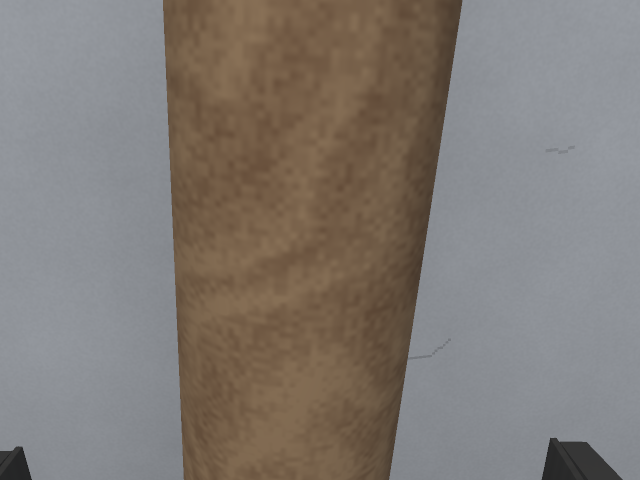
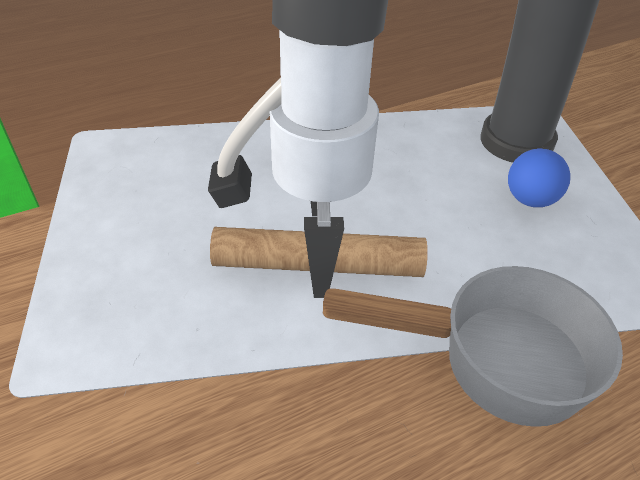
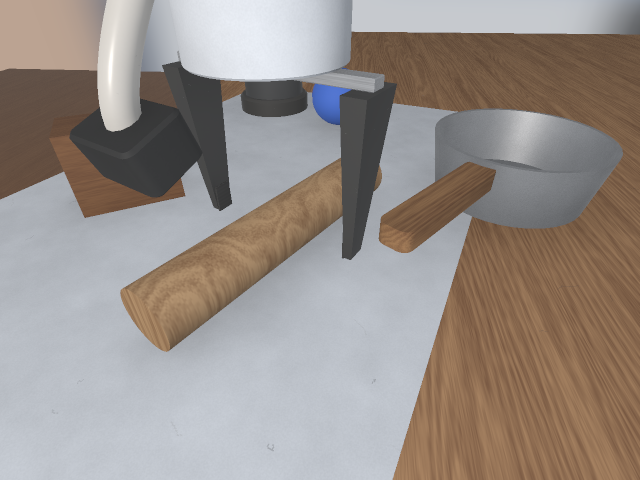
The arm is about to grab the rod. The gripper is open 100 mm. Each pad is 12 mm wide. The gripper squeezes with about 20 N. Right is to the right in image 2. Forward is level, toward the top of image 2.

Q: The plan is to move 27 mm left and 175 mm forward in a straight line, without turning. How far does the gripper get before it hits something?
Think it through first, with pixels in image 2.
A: Path of the gripper's tip: (319, 252) to (296, 142)
Height above the table: 18 mm to 18 mm
After 31 mm, a finger hits the rod at (321, 266).
Answer: About 31 mm
